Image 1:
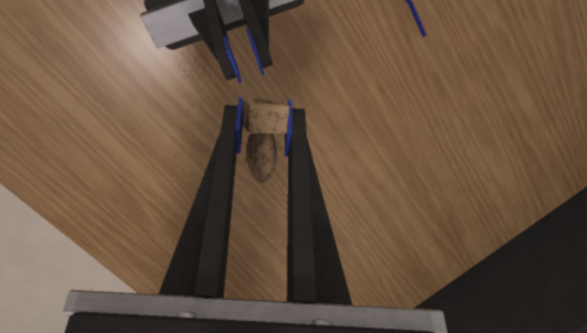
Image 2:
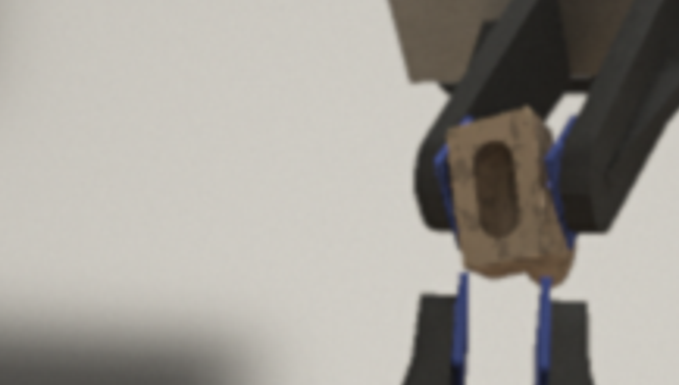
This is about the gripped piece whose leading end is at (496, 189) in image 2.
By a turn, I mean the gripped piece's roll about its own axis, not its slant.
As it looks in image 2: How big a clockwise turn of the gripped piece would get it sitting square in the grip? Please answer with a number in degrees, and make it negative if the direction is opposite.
12.8
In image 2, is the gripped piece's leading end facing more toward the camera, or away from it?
Toward
